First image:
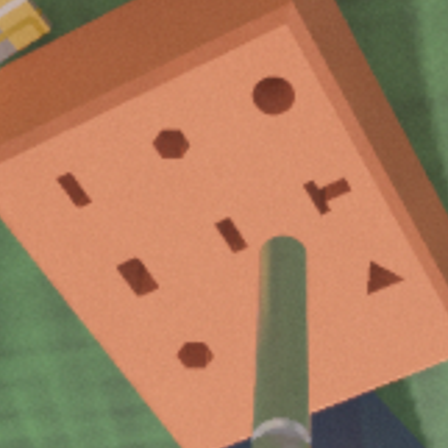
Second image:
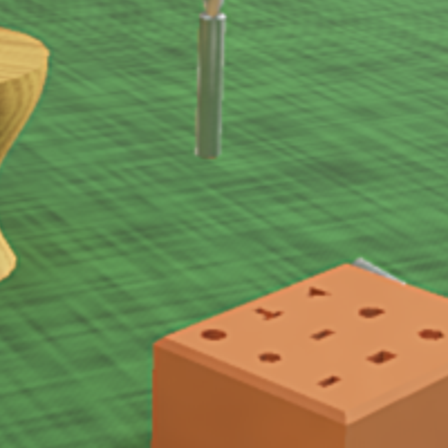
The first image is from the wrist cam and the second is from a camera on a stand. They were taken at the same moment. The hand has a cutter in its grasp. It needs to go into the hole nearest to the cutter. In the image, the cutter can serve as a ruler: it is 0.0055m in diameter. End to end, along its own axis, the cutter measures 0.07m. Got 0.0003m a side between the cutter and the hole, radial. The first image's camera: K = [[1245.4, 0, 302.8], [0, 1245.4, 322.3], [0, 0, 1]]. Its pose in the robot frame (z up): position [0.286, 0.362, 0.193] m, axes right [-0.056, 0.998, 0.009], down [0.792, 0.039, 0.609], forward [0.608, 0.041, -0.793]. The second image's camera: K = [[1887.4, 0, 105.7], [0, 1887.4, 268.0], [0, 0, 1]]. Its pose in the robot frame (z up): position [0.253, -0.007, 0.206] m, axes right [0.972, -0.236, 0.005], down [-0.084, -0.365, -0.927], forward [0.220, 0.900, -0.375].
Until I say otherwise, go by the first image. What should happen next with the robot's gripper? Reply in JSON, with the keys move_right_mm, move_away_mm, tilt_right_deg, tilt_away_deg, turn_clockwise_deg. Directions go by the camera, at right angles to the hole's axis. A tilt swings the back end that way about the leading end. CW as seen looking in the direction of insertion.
{"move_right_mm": -1.5, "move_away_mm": 1.9, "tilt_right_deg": 0, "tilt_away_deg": 0, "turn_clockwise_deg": 0}
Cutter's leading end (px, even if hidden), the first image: (283, 252)
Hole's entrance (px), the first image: (273, 96)
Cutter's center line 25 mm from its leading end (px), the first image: (281, 397)
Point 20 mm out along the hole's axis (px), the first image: (272, 168)
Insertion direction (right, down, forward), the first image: [-0.01, -0.61, 0.79]
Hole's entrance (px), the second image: (213, 334)
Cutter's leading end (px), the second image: (207, 156)
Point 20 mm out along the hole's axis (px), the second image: (215, 251)
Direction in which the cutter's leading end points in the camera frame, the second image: [-0.01, 0.93, 0.38]
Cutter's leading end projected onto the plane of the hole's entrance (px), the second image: (203, 333)
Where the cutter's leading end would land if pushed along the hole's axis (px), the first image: (284, 83)
